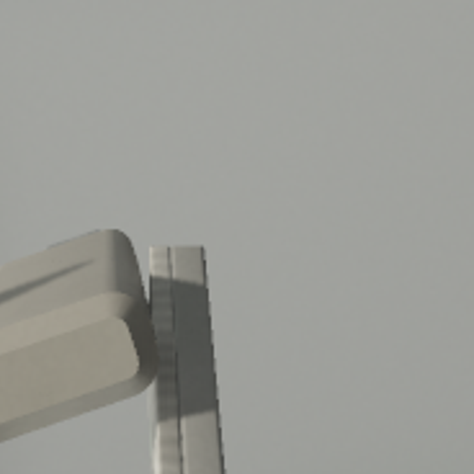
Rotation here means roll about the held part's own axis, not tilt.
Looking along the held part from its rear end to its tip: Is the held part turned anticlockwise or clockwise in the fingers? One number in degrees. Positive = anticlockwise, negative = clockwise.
18
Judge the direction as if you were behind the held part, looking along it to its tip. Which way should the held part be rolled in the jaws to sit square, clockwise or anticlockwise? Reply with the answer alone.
Clockwise
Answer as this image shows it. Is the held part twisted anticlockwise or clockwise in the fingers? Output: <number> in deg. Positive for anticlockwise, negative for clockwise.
18
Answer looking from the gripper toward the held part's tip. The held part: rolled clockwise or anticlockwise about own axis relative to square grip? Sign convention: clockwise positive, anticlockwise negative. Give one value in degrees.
-18
